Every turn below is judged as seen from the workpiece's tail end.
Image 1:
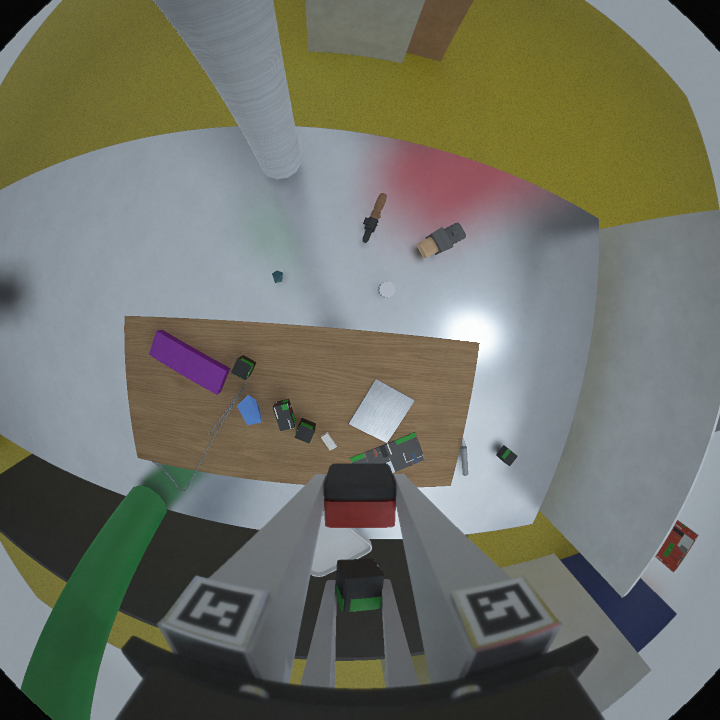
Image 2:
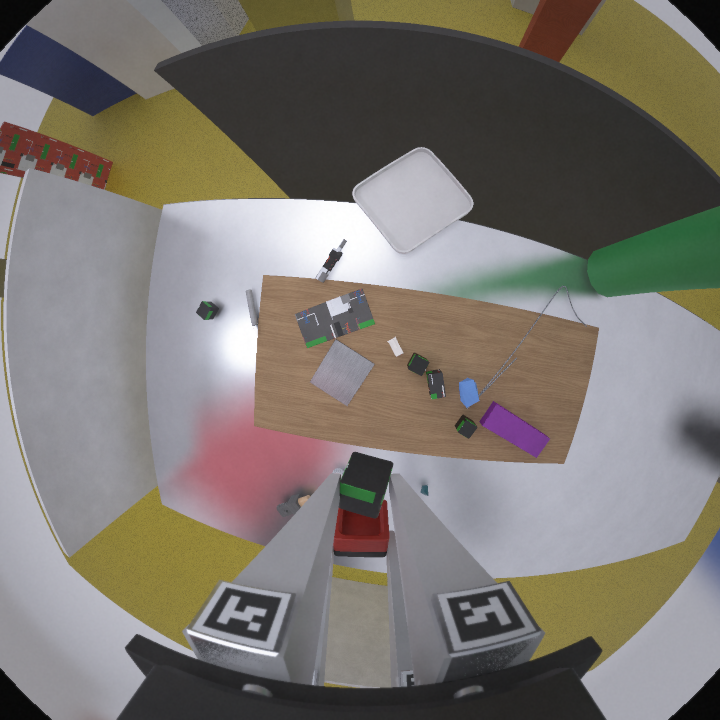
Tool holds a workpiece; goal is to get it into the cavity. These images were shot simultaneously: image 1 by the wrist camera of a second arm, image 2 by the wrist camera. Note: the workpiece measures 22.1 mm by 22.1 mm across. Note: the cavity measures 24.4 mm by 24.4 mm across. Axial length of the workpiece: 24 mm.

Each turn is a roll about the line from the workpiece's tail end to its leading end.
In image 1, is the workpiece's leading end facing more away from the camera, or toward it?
toward

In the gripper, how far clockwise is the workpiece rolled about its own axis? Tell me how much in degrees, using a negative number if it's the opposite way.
15

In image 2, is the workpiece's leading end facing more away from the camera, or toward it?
away
